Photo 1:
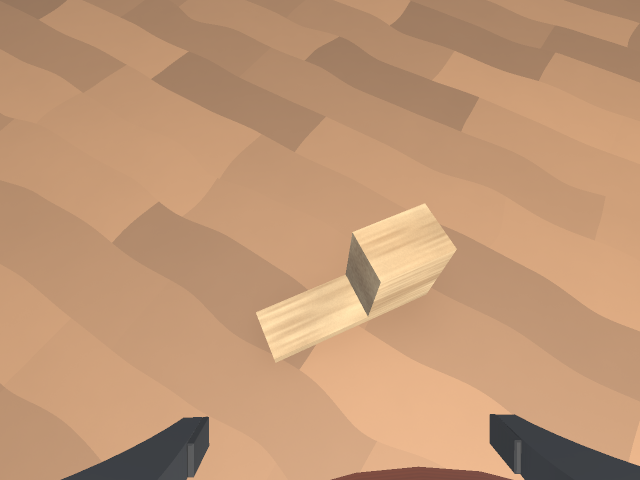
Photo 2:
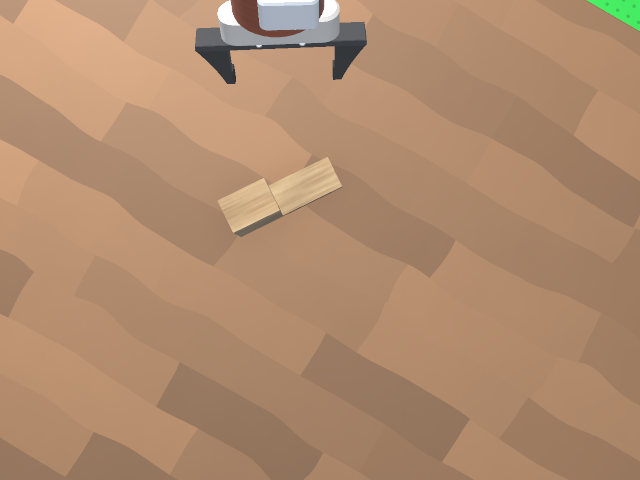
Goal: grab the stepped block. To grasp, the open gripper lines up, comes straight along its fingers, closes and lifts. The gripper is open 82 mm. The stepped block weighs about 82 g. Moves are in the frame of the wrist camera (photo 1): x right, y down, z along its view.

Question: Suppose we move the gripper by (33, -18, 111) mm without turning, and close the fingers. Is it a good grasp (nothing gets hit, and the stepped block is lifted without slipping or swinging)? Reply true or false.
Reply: false

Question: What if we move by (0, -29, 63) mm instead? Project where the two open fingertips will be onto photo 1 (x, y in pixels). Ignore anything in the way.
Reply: (248, 298) and (429, 297)

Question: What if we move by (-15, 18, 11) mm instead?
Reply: (170, 471) and (427, 468)
